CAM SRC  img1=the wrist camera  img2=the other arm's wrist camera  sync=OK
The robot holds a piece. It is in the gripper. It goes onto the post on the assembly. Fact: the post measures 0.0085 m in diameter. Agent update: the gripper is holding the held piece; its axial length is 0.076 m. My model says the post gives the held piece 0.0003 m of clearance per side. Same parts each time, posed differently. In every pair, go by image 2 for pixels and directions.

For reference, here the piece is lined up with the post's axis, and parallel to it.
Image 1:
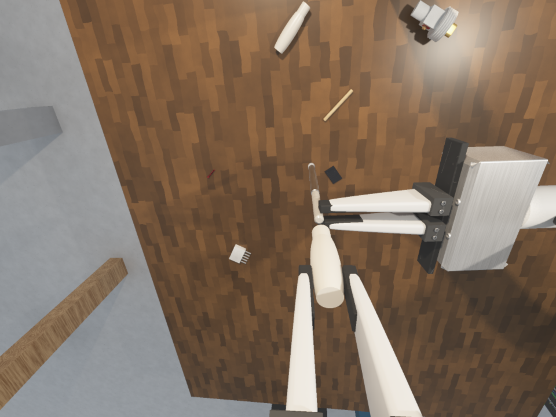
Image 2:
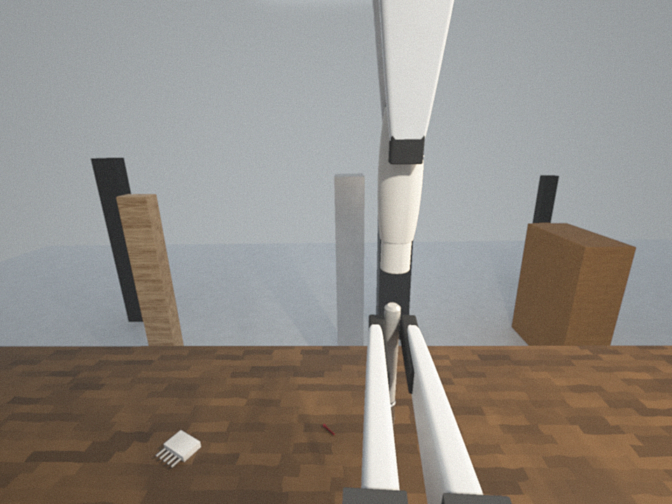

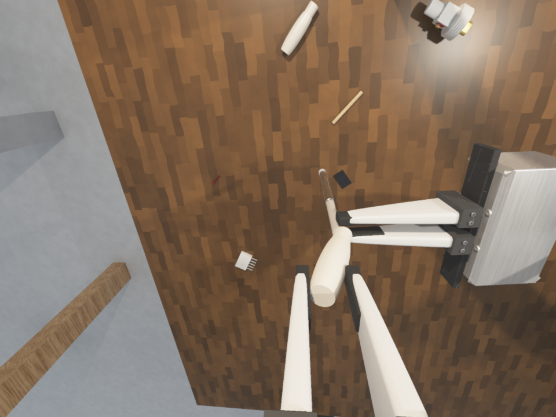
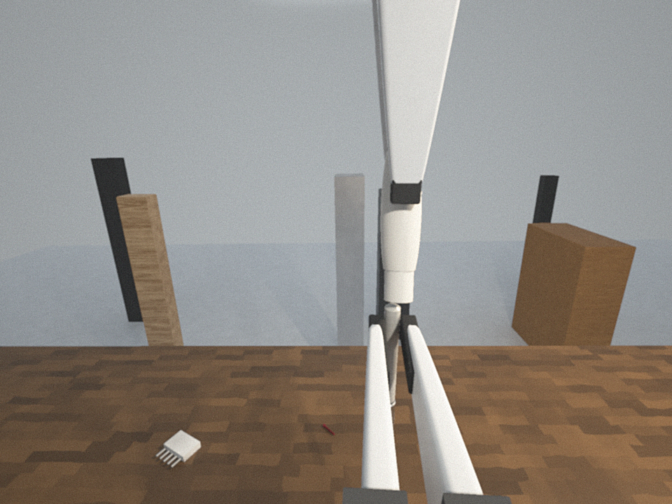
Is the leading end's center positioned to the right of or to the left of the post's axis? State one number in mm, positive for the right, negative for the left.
2.7
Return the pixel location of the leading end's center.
(398, 300)
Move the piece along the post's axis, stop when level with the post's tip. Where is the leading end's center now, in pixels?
(397, 308)

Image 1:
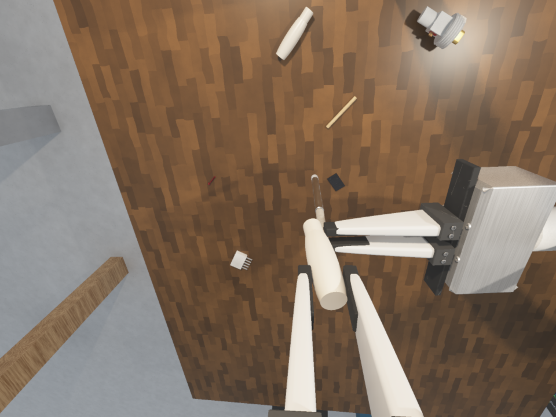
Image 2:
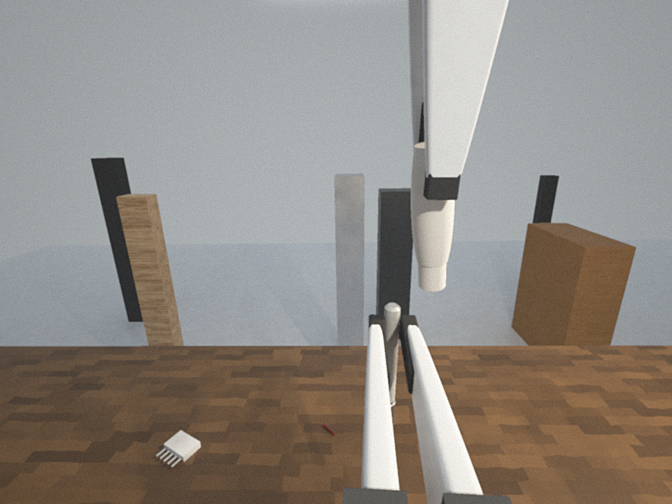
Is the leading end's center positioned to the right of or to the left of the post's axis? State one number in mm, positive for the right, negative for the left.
19.8
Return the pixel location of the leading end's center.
(431, 284)
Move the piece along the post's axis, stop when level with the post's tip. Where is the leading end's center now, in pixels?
(430, 295)

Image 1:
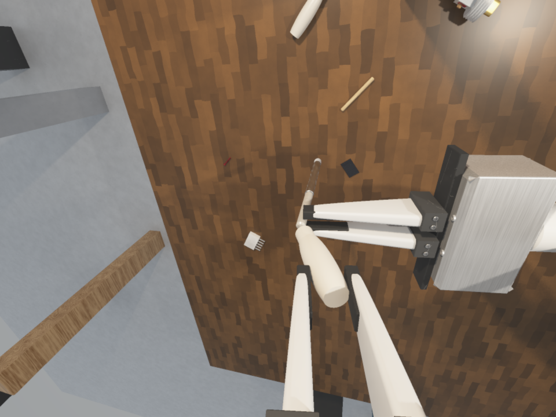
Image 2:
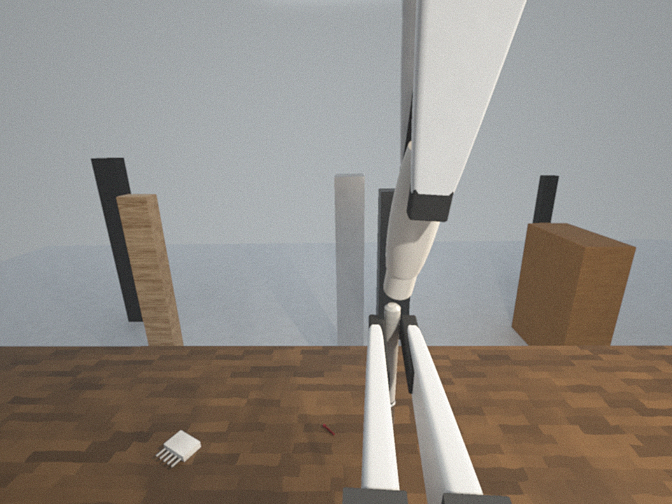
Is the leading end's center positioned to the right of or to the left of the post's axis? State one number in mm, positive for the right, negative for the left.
2.1
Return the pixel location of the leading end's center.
(397, 289)
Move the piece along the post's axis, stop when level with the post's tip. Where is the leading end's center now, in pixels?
(396, 309)
